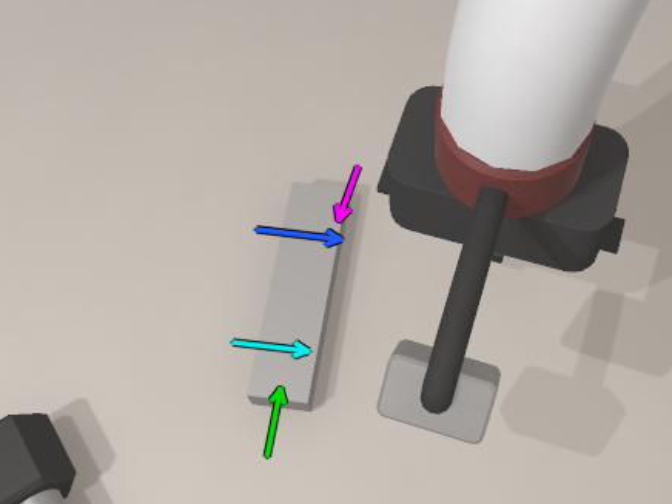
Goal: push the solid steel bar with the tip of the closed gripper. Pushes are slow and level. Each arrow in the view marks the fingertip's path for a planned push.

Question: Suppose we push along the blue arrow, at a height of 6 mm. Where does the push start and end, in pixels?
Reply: From (257, 229) to (340, 239)

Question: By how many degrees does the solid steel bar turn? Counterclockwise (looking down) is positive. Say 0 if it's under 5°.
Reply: -32
